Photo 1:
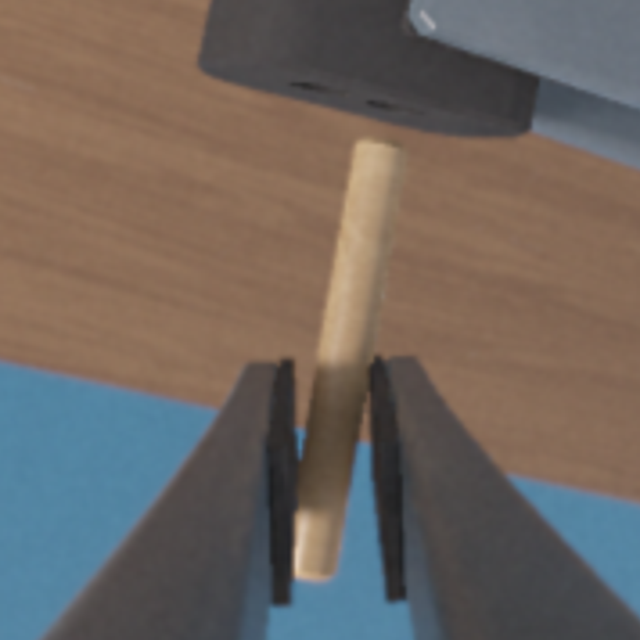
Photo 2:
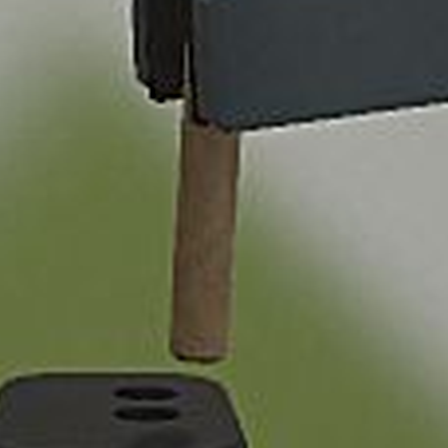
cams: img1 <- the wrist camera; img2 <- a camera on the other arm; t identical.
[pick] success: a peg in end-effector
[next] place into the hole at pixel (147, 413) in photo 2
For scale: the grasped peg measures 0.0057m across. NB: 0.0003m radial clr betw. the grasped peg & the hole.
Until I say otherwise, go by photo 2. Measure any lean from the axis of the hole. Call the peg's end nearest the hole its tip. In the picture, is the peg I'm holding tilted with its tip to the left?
Yes
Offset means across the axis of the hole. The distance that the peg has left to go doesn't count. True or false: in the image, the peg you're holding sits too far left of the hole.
False
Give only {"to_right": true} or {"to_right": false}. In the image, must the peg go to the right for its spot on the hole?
{"to_right": false}
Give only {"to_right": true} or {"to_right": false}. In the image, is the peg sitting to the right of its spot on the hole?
{"to_right": true}
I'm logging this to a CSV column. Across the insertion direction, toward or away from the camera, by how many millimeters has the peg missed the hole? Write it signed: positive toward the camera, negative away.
-2.9
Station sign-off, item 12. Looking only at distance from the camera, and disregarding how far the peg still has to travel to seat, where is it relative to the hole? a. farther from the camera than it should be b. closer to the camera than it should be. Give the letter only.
a
